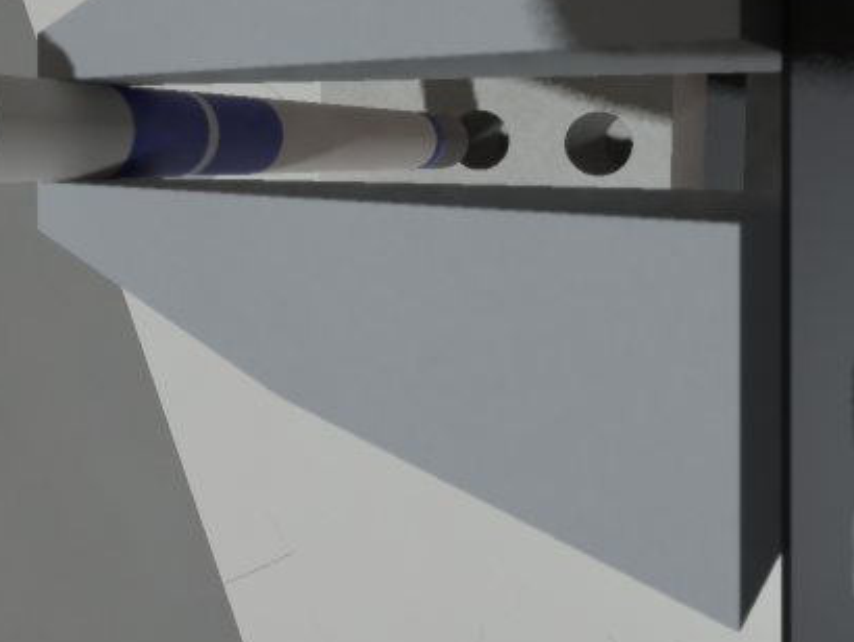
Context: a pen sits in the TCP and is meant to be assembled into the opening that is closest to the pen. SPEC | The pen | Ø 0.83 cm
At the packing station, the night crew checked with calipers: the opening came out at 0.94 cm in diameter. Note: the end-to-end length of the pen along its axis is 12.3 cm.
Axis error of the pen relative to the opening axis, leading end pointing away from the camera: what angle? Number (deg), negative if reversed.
2
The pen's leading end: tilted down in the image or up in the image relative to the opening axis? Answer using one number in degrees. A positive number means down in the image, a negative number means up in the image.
1
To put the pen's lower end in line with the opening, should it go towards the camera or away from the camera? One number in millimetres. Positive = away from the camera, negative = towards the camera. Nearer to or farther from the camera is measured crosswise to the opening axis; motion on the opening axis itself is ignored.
-3
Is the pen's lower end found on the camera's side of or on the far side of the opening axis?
far side
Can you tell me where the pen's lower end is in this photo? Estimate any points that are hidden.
(443, 141)
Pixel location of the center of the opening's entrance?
(479, 140)
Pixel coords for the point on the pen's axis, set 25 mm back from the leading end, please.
(380, 139)
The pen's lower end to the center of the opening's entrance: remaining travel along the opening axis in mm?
6 mm
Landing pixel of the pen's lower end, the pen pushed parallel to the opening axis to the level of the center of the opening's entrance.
(458, 140)
